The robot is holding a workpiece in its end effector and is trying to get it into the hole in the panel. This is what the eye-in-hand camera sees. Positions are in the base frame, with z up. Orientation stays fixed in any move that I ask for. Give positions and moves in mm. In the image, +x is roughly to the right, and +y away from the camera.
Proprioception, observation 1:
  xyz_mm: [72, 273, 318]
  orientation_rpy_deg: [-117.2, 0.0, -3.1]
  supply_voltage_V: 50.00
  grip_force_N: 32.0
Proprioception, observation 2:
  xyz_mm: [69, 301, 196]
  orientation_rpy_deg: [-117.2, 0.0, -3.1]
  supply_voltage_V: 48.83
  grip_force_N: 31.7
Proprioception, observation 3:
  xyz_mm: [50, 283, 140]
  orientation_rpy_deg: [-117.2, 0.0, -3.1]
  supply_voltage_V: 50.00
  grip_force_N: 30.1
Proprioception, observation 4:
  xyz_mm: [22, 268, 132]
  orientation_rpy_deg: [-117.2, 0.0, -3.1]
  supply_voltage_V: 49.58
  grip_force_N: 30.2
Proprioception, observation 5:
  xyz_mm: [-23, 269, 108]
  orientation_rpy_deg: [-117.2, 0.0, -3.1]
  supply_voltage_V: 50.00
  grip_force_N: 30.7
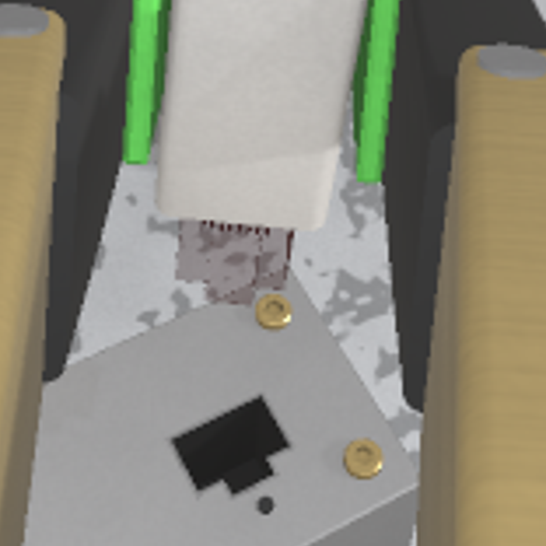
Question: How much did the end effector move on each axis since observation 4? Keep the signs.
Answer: [-45, 1, -24]

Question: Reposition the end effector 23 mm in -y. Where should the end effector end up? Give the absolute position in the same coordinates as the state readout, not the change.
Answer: [-23, 246, 108]

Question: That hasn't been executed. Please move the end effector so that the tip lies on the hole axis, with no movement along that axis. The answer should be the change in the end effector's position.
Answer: [1, -2, 0]
